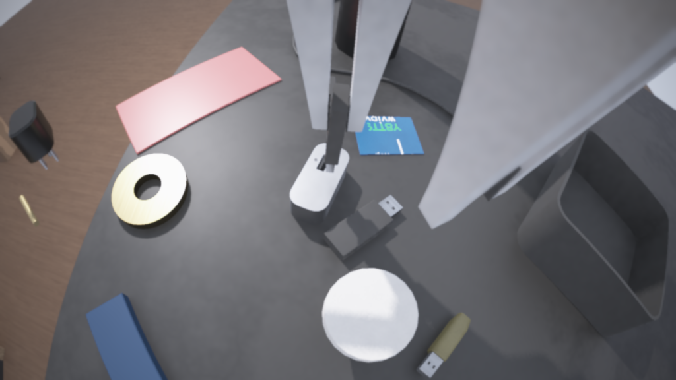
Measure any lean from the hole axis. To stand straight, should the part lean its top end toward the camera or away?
away
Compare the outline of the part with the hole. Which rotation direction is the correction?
Clockwise
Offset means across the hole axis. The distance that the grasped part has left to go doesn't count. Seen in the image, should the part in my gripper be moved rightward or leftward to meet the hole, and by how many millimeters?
Leftward, 4 mm
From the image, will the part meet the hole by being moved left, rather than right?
Yes
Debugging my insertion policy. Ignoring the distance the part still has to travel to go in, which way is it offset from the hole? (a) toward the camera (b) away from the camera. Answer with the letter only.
a
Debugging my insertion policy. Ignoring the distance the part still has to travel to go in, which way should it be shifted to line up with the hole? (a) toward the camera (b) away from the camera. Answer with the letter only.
b
